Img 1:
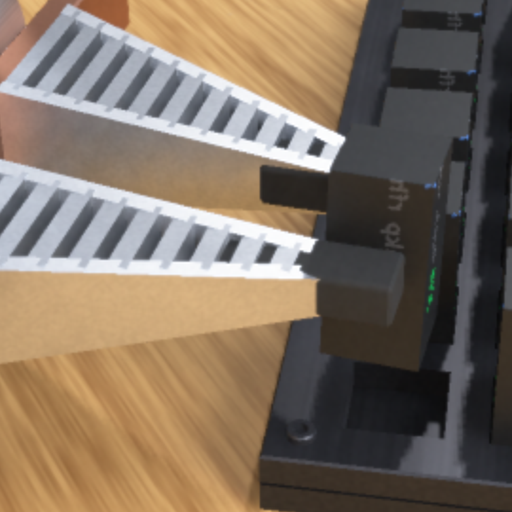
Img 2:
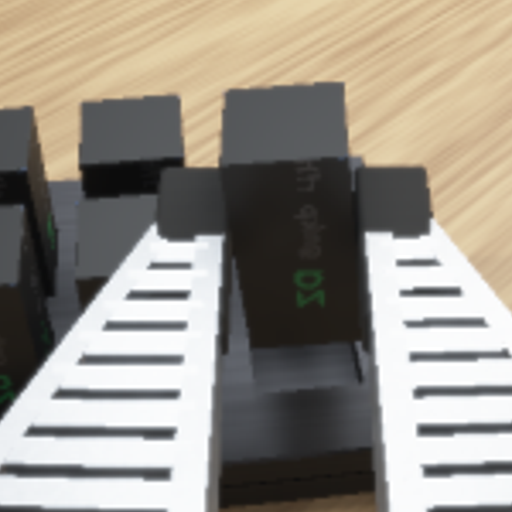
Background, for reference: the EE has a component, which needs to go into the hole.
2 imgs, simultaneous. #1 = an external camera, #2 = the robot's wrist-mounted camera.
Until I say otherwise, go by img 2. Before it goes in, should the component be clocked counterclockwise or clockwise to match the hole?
counterclockwise
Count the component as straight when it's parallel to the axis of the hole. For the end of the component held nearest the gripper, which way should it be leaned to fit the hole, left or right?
right
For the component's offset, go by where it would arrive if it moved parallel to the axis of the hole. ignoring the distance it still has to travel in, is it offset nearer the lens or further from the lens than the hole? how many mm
nearer the lens, 3 mm
